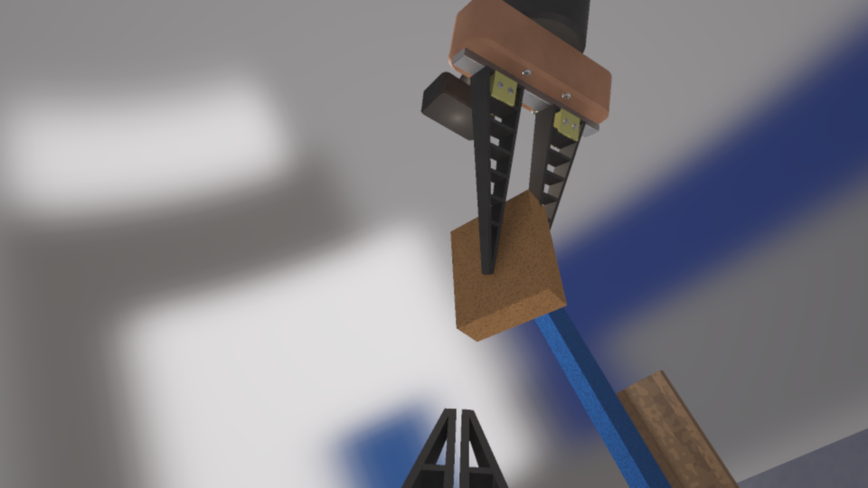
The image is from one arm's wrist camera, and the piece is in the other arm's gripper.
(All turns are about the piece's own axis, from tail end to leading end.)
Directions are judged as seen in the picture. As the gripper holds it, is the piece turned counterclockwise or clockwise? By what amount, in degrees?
Clockwise, 18 deg
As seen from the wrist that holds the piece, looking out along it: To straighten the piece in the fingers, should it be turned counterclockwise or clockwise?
Clockwise
